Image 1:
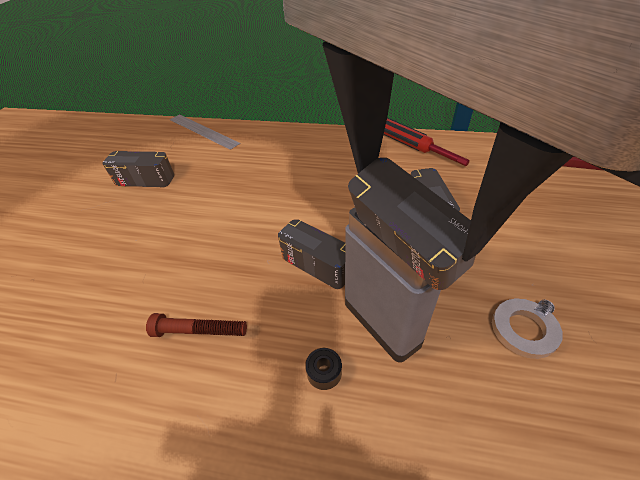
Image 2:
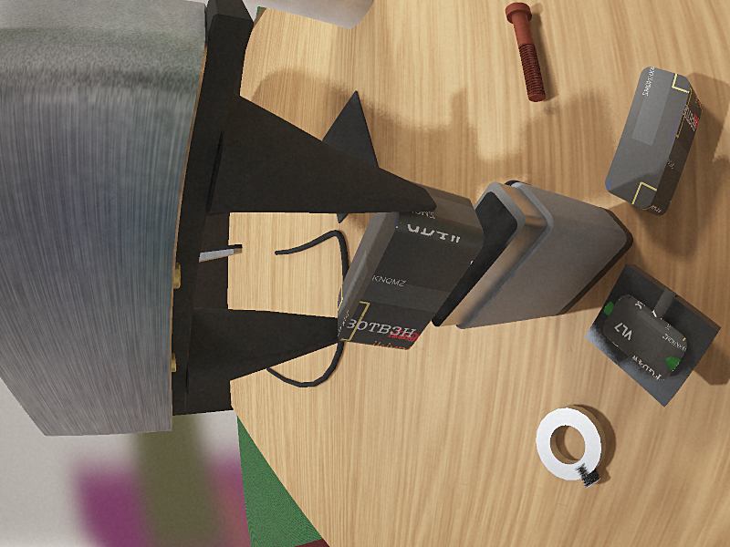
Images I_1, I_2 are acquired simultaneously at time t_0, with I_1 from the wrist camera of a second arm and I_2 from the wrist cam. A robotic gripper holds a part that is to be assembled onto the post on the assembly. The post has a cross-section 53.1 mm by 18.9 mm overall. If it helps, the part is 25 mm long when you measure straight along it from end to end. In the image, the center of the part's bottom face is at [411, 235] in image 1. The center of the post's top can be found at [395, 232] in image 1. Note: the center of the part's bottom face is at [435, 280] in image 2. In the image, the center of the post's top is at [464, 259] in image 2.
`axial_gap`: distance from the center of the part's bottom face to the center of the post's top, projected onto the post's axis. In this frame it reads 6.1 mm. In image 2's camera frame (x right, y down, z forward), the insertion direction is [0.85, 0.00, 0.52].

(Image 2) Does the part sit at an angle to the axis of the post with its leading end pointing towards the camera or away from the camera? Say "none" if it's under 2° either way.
Towards
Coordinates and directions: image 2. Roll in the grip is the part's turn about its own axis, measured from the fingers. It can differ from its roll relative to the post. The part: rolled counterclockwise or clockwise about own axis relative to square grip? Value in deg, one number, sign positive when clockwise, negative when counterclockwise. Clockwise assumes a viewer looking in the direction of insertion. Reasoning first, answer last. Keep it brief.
Across its leading end, its midline runs from [402, 329] to [477, 214]
Square in the fingers, that would run from [402, 330] to [476, 213]
So it's rolled about 1° clockwise
Answer: 1
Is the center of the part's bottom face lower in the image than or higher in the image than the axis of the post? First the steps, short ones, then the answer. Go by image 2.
Leading end at [435, 280], post at [464, 259]
Gap along the axis ≈ 6.1 mm
Pushed straight on, it lands at [448, 279]
Its miss has a component of 20.5 px down in the image
Scale that way ≈ 3.0 px/mm
Offset = 20.5 / 3.0 = 6.8 mm
Answer: Lower
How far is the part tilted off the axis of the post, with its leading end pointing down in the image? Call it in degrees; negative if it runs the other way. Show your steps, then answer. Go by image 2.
Leading end at [435, 280]
20 mm back along its center line: [378, 268]
If it were straight, that would be at [385, 280]
The difference has a component of 12.0 px up in the image
At about 3.25 px/mm, that's 12.0 / 3.25 = 3.7 mm
Its rear end leans asin(3.7 / 20) = 11° that way, so its leading end points down in the image
Answer: 11
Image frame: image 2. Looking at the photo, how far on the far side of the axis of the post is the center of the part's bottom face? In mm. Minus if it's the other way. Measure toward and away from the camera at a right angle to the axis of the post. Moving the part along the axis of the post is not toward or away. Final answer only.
7.3
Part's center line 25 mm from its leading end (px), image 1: [408, 207]
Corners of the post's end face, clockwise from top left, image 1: [347, 211], [374, 196], [450, 256], [420, 276]
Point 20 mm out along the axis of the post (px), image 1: [399, 201]
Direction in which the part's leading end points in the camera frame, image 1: [0.26, 0.45, 0.86]
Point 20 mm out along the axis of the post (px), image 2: [417, 257]
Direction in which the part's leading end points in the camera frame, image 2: [0.95, 0.19, 0.26]
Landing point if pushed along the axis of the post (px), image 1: [410, 244]
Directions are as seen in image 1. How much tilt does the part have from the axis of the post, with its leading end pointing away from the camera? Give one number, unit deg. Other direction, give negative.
18
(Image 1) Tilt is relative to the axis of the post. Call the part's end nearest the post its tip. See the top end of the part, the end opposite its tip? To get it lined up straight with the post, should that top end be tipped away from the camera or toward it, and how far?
Away from the camera, 18 degrees.
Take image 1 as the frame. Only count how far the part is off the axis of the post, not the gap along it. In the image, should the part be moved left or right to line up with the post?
Left
